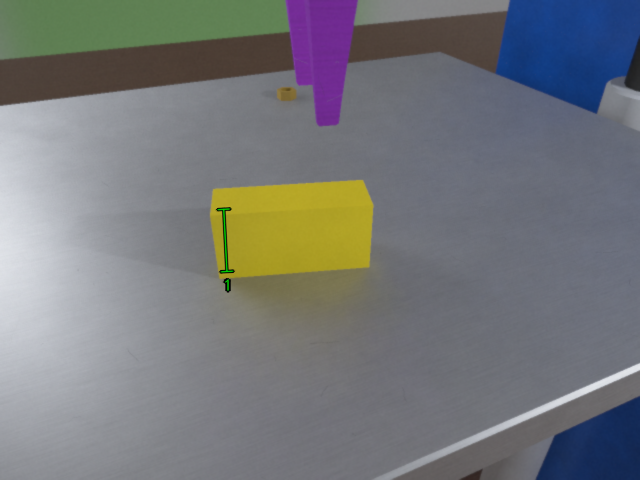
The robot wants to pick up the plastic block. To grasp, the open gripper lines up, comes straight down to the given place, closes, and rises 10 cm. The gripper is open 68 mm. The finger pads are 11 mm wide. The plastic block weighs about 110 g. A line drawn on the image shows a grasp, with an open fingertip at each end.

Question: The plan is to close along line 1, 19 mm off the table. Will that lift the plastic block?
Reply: Yes.
